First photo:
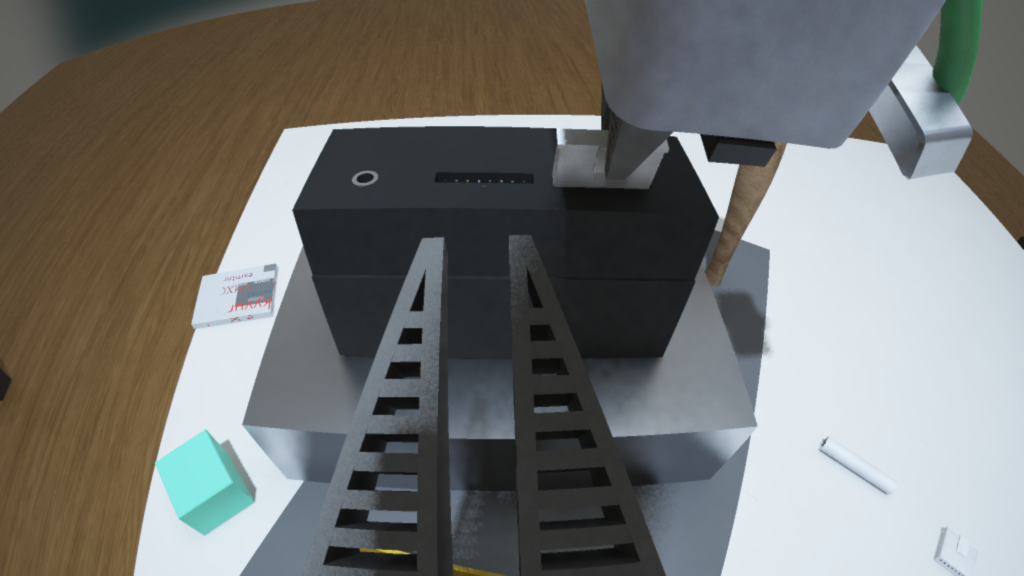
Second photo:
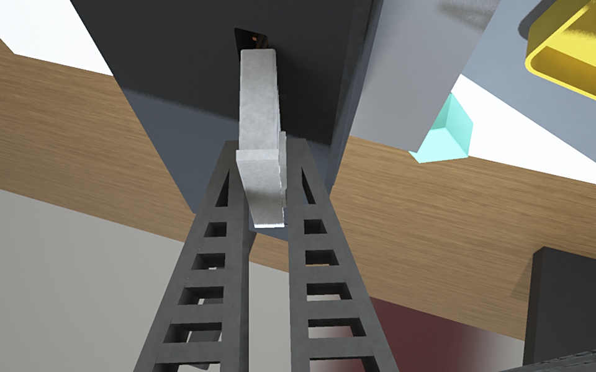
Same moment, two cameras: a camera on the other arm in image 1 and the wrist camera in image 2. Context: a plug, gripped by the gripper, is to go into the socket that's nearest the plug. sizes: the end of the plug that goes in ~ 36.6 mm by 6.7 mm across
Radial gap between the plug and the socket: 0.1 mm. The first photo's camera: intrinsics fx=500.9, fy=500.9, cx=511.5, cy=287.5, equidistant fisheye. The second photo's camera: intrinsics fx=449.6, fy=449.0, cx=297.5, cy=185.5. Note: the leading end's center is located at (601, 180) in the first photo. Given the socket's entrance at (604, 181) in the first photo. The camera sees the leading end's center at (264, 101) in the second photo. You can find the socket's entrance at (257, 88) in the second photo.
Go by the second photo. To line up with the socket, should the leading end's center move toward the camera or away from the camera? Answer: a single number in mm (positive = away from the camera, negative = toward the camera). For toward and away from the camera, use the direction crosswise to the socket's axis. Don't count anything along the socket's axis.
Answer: -1.2
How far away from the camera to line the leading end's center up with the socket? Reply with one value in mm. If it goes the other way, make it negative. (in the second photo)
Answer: -1.2
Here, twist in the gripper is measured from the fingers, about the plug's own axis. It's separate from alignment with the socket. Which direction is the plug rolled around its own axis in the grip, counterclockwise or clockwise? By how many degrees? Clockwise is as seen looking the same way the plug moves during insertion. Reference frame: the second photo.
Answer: 0°
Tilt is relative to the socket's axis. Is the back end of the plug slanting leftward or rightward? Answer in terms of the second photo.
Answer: It slants rightward.
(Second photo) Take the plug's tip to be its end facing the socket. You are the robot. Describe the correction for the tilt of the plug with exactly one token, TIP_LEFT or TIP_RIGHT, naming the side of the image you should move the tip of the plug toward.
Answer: TIP_RIGHT
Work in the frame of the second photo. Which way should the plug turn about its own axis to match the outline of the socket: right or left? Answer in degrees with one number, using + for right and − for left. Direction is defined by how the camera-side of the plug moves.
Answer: 0
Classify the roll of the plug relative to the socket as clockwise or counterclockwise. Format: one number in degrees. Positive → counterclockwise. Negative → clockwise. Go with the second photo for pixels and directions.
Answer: 0
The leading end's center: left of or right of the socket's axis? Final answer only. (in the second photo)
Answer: right
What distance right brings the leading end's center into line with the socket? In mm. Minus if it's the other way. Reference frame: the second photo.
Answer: -2.5
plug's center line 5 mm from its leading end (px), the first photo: (603, 172)
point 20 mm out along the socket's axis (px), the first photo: (612, 135)
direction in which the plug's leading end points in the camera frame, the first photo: [-0.03, 0.41, 0.91]
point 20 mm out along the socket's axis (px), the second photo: (226, 163)
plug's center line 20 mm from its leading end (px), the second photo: (264, 180)
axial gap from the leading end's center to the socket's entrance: 1.5 mm
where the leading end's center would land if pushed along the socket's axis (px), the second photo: (266, 96)
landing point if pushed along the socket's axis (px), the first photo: (600, 184)
